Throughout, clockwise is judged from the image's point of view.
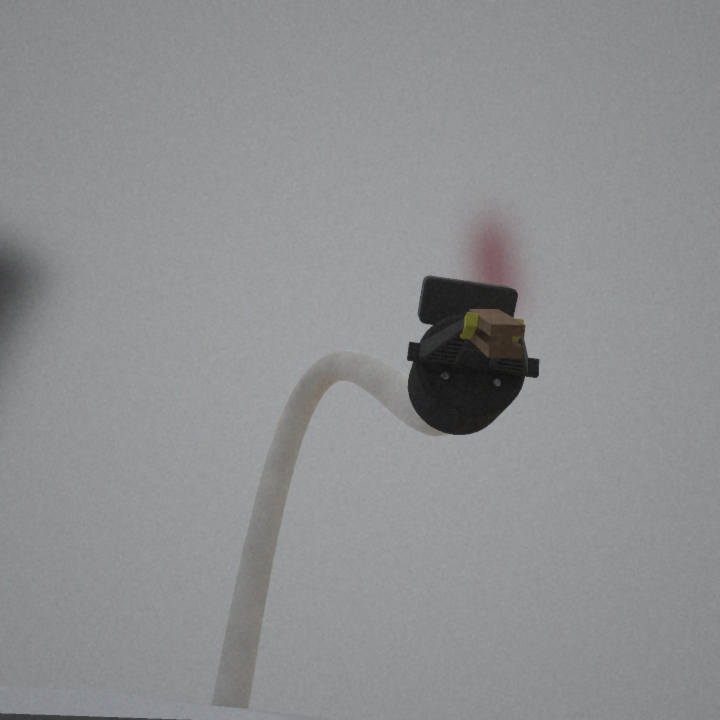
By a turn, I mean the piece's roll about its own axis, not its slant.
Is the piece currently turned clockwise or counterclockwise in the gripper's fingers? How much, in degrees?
Counterclockwise, 6 degrees
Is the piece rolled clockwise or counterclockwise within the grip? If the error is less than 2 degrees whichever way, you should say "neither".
Counterclockwise
